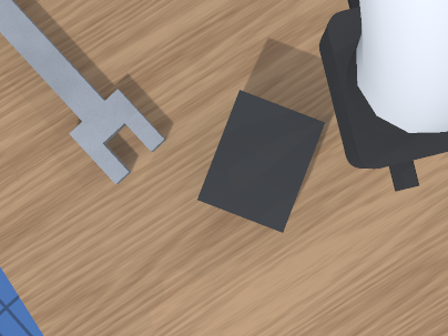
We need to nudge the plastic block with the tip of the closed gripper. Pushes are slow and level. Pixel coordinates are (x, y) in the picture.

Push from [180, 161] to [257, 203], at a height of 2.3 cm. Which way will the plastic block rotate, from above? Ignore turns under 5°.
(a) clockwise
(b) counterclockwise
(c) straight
b

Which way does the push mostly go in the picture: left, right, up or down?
right
